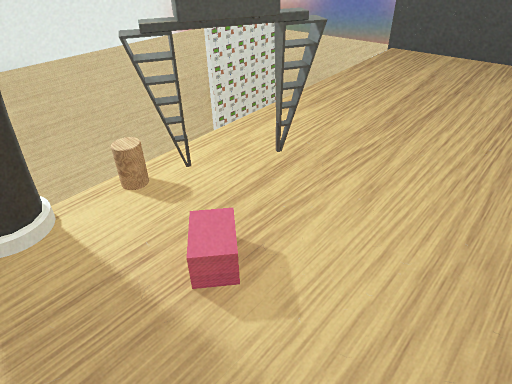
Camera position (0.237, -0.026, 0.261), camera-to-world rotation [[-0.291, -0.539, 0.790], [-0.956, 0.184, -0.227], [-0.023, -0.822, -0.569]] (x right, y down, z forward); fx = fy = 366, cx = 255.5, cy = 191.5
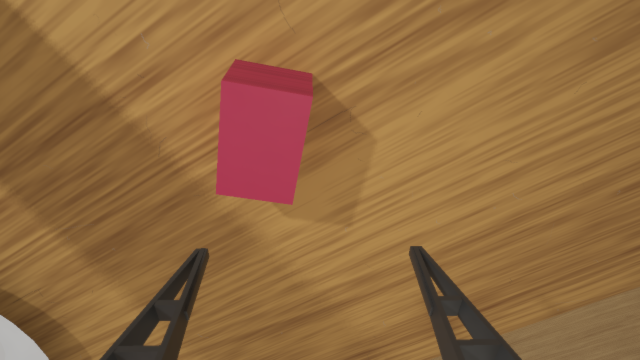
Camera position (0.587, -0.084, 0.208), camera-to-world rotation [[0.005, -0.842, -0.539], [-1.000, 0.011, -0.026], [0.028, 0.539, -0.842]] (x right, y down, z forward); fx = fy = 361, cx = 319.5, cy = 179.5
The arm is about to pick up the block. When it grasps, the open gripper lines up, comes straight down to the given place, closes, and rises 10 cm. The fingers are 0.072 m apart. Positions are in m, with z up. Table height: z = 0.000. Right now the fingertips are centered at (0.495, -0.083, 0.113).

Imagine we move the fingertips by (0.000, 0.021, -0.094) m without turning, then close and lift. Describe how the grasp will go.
It's held firmly, and lifts cleanly.
